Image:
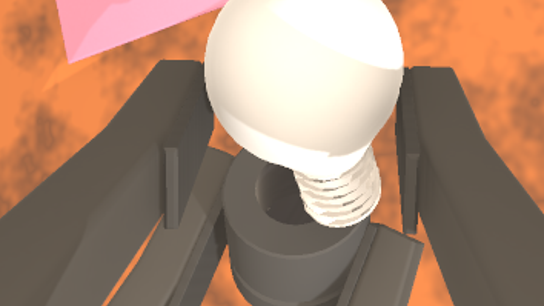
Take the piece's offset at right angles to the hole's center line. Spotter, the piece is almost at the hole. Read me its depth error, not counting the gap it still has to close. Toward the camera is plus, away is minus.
+3.1 mm
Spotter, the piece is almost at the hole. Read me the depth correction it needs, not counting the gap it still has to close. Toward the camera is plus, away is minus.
-3.1 mm
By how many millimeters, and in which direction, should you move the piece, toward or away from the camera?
3.1 mm away from the camera
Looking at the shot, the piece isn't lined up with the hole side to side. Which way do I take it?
Left
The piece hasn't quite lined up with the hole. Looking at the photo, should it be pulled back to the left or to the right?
It should be pulled back to the left.
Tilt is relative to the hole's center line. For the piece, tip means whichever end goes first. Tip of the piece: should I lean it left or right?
Left.
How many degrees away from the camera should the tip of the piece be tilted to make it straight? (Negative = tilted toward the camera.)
5°
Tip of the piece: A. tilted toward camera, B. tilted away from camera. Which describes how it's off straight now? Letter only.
A
